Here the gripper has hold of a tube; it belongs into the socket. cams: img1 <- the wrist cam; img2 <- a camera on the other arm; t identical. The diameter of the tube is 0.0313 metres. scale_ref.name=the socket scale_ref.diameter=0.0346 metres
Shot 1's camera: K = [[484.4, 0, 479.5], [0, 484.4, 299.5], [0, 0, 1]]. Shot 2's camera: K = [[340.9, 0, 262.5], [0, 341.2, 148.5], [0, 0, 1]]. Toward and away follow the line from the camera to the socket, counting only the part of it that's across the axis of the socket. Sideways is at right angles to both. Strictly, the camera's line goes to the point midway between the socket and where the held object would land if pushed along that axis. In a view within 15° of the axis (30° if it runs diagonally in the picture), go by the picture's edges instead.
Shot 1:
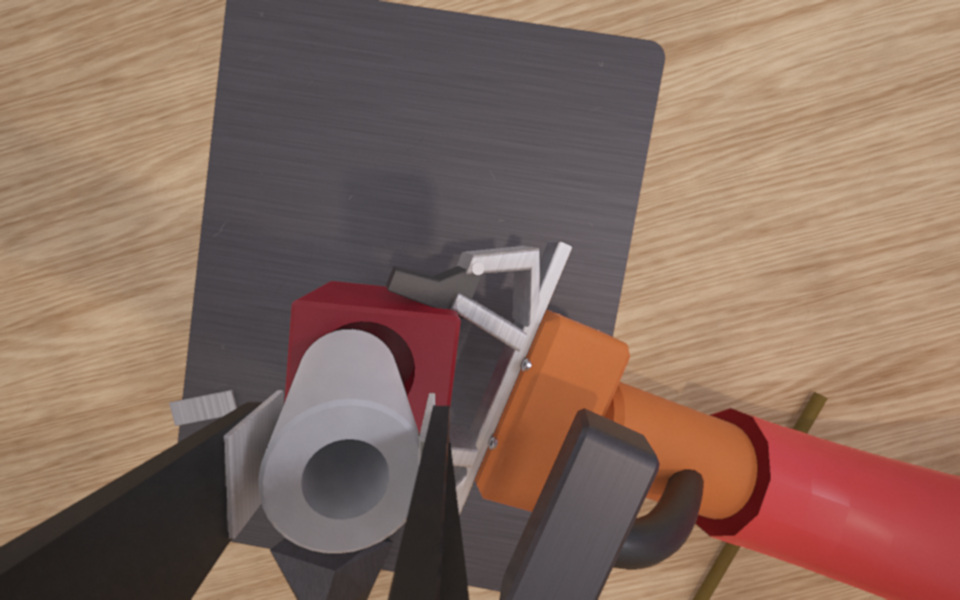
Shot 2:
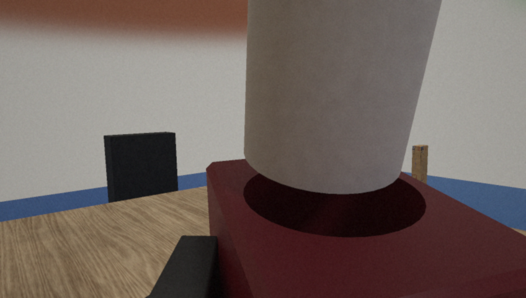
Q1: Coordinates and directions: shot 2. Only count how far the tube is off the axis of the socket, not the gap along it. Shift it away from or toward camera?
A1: Toward

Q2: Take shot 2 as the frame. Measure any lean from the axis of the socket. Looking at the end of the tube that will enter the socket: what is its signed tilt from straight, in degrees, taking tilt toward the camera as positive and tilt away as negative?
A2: -6°

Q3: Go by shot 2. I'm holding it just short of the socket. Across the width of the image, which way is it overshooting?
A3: To the left.

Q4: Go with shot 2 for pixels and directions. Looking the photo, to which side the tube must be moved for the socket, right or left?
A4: Right

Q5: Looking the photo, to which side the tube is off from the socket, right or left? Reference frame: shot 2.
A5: Left

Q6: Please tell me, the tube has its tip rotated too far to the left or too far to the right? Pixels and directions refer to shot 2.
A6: Too far to the left.

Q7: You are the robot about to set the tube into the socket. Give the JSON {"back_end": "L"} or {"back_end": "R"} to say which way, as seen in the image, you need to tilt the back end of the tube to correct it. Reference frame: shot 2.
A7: {"back_end": "L"}

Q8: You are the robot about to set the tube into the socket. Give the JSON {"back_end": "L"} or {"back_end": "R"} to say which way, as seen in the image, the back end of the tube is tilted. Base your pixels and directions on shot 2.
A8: {"back_end": "R"}
